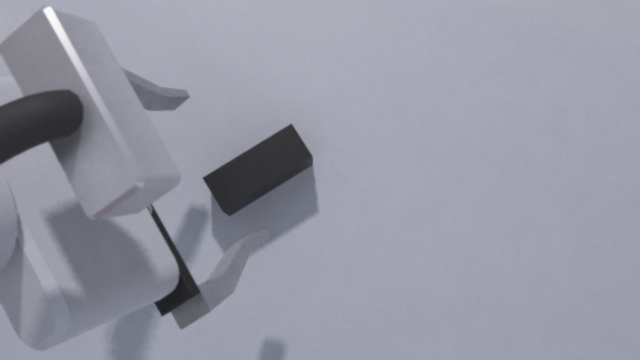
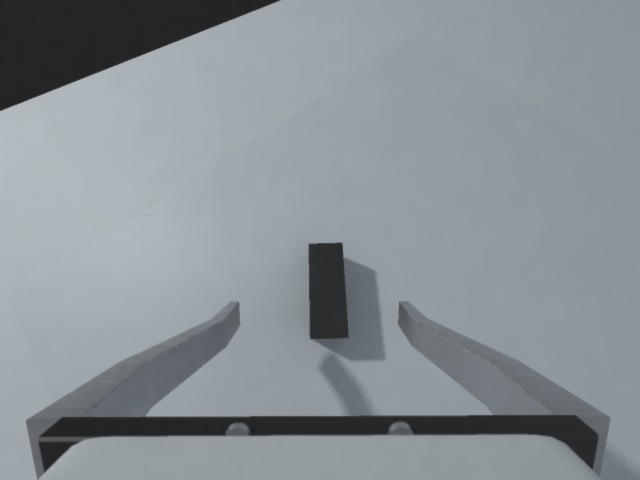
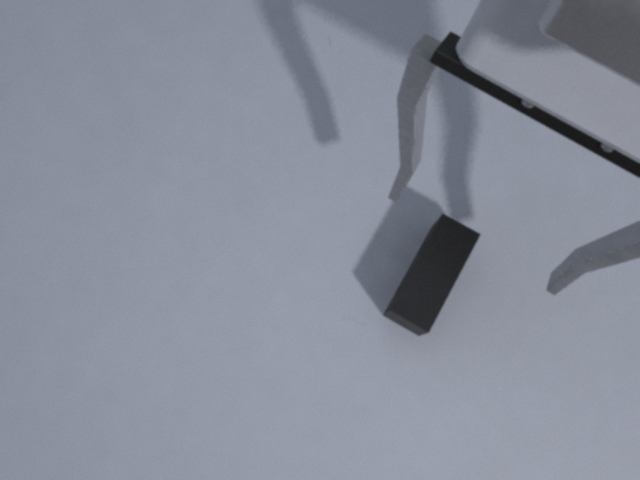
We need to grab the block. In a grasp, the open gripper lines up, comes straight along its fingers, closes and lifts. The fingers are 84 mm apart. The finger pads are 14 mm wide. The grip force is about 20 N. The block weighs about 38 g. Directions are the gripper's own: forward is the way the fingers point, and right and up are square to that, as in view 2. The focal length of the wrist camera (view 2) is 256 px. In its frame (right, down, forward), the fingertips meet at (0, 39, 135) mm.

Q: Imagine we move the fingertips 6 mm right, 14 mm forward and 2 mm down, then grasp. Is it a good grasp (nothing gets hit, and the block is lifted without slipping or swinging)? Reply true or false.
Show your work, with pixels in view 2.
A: Open fingertips: (258, 306) and (401, 306)
Their height above the table: 40 mm
Way in: clear.
Between the pads: nothing. They close 9 mm short of it.
Answer: false

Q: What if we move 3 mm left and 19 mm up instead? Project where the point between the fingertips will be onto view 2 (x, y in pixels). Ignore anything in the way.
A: (312, 278)

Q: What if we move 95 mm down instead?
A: (319, 466)
